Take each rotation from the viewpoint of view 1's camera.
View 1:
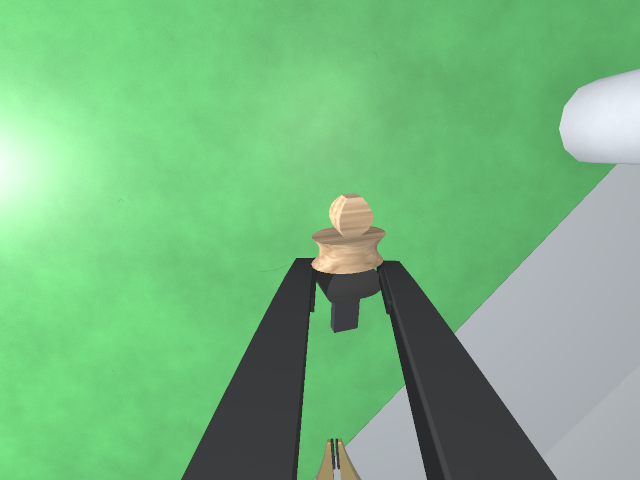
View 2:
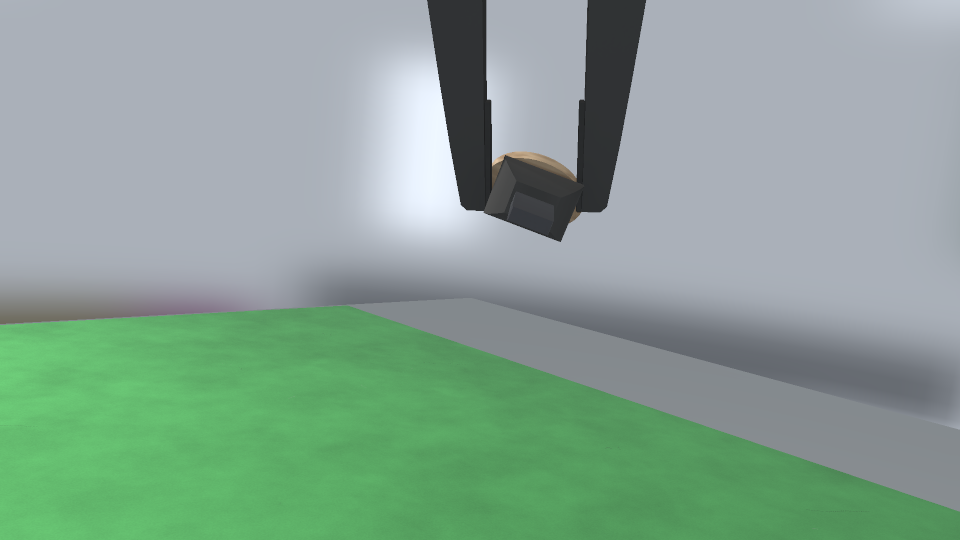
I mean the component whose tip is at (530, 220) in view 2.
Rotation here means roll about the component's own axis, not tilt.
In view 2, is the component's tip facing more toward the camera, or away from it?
toward
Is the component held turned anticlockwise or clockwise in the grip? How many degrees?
21° anticlockwise
